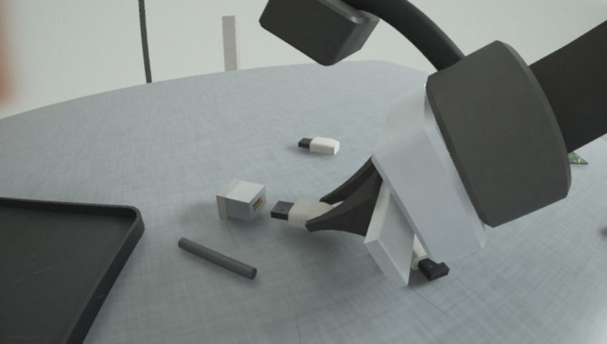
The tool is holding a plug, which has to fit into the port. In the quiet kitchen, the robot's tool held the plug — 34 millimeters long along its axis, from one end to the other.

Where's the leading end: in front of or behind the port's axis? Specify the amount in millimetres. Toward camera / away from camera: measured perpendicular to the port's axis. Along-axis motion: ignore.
In front, 1.4 mm
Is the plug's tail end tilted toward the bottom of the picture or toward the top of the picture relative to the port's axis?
Up
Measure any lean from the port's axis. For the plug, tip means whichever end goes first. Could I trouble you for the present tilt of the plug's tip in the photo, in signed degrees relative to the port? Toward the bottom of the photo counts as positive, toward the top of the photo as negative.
+2.8°
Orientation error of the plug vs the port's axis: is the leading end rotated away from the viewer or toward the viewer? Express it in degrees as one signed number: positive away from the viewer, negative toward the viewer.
2.1
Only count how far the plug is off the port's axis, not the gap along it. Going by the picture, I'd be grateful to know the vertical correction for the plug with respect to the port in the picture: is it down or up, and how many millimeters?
Up, 1.1 mm
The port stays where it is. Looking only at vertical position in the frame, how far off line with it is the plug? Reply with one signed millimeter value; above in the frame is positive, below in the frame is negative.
-1.1 mm
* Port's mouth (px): x=258, y=203
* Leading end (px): x=274, y=208
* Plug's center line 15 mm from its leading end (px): x=298, y=212
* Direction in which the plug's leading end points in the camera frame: [-0.94, -0.11, 0.33]
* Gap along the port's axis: 11.9 mm
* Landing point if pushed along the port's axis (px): x=256, y=204
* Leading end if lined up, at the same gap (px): x=276, y=207
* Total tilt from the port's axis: 3.5°
